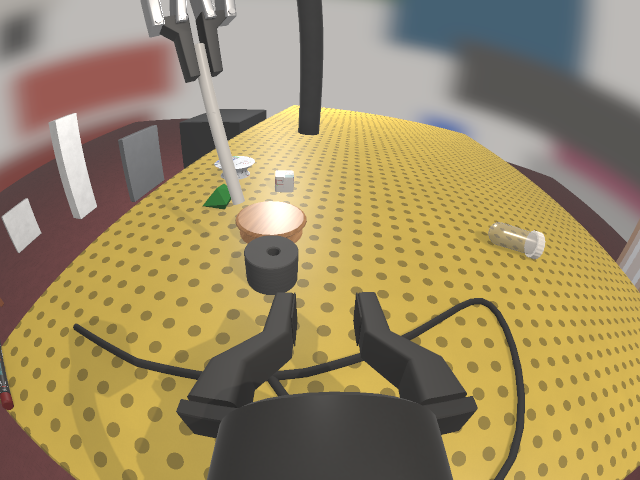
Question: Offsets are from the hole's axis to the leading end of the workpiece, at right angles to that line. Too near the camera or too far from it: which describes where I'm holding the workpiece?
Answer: Too far from it.

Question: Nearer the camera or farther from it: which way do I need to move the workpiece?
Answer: Nearer the camera.

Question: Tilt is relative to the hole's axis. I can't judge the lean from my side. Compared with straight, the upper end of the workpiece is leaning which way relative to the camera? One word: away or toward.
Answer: away

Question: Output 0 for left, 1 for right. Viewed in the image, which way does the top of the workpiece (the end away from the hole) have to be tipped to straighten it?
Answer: 1

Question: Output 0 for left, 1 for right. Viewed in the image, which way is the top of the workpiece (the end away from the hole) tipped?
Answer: 0

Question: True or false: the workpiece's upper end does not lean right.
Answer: true

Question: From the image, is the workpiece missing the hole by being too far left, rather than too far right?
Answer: Yes

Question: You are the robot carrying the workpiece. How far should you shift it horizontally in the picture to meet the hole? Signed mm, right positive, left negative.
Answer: +22.4 mm

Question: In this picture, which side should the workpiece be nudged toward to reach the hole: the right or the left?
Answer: It should be nudged toward the right.
